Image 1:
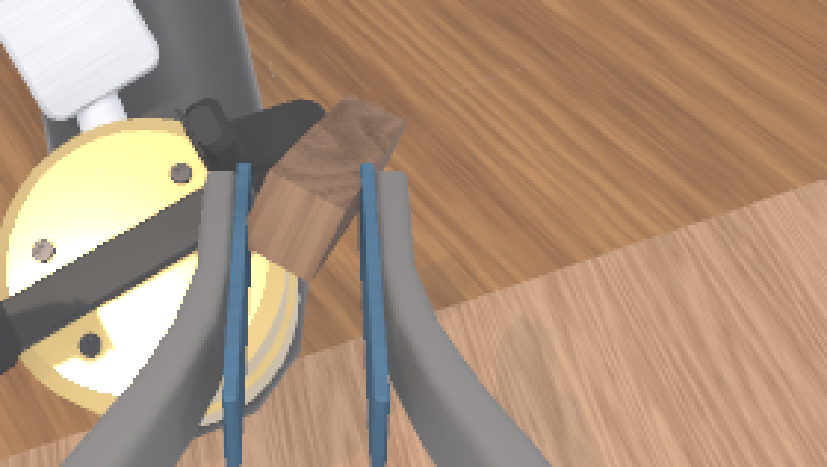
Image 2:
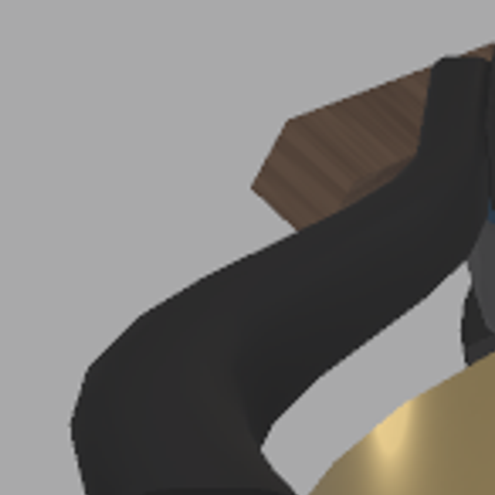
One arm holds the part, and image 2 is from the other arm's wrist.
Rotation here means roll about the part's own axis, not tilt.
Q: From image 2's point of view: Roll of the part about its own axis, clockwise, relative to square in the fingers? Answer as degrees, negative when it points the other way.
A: -24
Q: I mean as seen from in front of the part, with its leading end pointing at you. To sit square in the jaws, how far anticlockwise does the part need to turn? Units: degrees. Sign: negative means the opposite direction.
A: -24
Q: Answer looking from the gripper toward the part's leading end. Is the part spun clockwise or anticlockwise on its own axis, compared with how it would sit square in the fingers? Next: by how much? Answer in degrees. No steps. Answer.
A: Clockwise, 24°
